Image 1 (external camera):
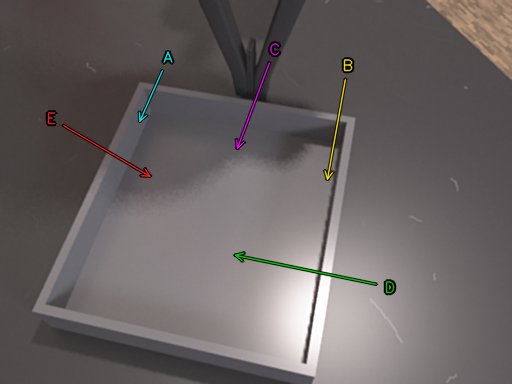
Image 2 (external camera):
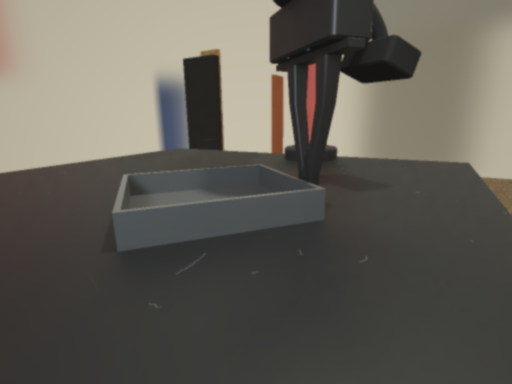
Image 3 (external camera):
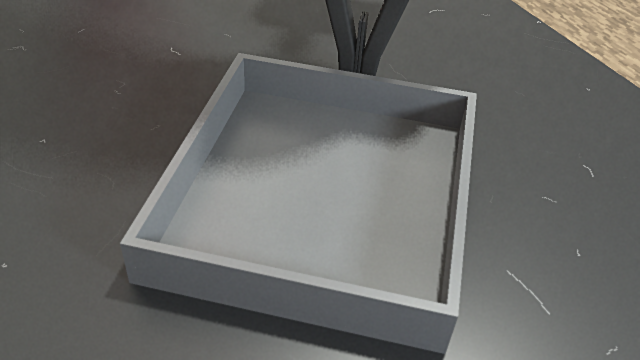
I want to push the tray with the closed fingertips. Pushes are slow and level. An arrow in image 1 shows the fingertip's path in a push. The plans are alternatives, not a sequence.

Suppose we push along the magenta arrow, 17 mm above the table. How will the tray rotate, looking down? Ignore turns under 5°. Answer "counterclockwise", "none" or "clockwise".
none

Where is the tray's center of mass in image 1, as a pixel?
(214, 219)

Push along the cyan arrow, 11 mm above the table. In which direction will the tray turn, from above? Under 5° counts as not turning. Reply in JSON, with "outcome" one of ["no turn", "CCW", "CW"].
{"outcome": "CCW"}
